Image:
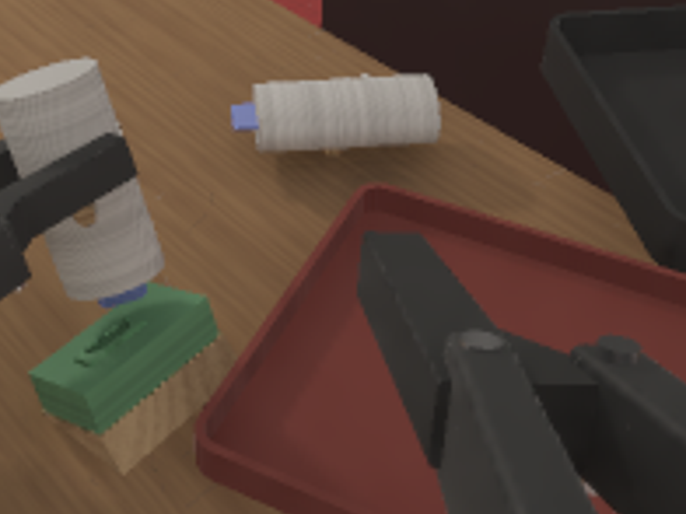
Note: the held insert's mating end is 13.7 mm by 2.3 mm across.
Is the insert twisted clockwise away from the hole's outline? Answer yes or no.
Yes
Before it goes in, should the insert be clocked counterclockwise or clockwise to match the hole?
counterclockwise
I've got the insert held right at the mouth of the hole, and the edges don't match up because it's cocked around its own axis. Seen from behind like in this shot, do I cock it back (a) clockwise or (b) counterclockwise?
b
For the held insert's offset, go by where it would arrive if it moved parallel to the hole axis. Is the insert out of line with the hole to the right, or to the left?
right
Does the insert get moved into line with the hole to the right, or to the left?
left
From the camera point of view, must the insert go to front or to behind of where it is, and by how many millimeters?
To front, 10 mm
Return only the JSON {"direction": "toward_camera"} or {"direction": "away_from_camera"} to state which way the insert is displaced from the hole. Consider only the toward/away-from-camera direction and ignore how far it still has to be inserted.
{"direction": "away_from_camera"}
